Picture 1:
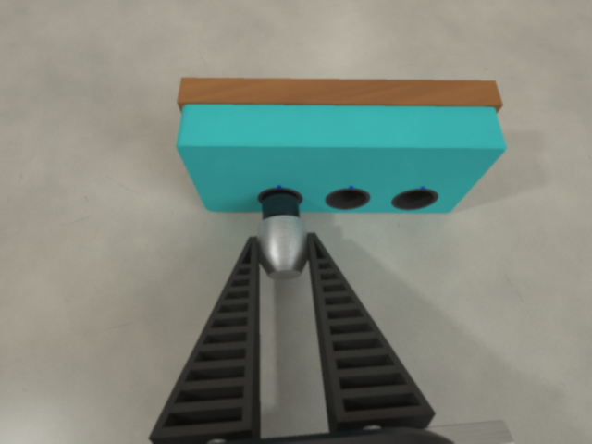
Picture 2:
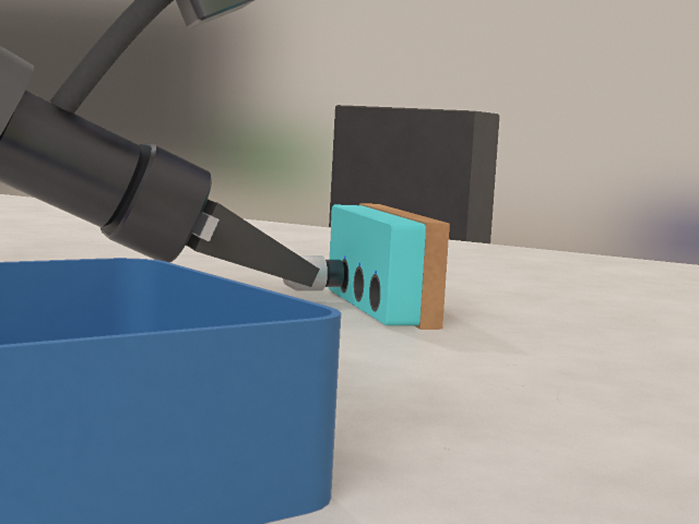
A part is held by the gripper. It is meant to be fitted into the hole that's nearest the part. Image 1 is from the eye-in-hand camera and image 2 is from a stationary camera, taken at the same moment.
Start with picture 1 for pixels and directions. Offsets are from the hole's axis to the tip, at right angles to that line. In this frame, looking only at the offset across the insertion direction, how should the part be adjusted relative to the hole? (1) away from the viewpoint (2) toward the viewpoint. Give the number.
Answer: 1
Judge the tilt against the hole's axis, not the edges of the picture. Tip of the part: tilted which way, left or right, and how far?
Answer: 4.4° to the left
